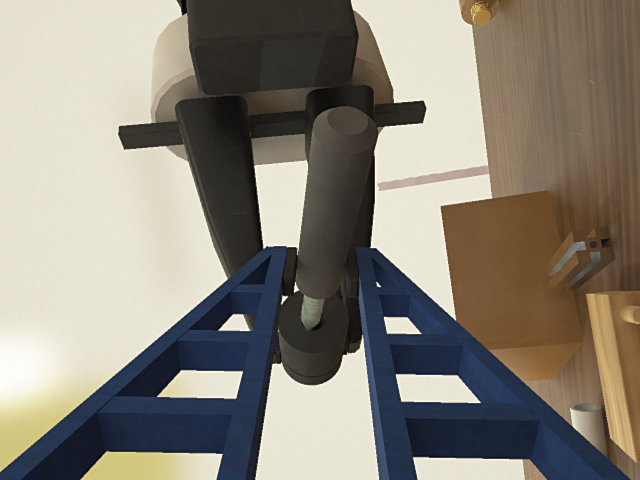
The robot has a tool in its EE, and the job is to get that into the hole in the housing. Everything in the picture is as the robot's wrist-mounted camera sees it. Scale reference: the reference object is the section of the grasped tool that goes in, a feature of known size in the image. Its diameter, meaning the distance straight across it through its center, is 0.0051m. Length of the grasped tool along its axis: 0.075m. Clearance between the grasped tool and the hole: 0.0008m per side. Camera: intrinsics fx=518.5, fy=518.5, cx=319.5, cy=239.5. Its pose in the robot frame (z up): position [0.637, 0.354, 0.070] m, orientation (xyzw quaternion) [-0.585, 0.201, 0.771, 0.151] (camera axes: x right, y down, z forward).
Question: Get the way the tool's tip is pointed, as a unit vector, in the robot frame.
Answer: [-0.93, -0.11, 0.36]

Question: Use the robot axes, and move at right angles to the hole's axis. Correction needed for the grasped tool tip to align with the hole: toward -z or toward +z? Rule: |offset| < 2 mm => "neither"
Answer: neither

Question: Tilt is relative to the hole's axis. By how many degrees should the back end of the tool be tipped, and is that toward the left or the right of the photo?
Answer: 4°, toward the left.

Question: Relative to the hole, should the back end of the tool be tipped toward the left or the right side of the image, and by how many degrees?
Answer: Toward the left side, 4 degrees

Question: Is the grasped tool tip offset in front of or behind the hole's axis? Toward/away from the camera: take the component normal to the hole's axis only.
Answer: In front

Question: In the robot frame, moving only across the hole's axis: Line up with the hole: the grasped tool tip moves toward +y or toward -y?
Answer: +y

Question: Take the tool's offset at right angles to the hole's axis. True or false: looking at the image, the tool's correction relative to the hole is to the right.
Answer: True

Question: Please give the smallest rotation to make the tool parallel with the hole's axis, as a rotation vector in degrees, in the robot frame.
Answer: [0, -4, -2]

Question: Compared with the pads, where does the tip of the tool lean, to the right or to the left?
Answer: Left

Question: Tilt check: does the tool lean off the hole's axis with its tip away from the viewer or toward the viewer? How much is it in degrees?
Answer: 2 deg toward

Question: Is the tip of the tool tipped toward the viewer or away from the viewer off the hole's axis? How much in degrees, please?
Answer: 2 deg toward

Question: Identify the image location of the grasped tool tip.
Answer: (308,330)

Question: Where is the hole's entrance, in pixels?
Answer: (313,319)

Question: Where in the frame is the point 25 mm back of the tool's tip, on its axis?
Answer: (316,283)

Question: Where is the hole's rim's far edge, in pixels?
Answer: (313,308)

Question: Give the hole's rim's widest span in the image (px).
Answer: 24

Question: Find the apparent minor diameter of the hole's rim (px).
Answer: 22

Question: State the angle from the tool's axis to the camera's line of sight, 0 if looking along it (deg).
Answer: 26

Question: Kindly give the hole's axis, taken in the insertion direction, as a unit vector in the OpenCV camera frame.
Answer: [-0.03, 0.55, 0.84]

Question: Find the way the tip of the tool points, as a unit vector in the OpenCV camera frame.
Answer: [-0.10, 0.57, 0.81]

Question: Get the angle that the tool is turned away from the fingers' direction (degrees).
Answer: 58

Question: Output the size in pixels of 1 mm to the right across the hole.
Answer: 3.6

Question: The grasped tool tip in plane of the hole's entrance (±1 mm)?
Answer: Yes

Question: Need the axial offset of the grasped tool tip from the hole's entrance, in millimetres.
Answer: 0

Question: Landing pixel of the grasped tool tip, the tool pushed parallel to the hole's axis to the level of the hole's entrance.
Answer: (308,330)

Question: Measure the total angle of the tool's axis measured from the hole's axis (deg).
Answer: 5
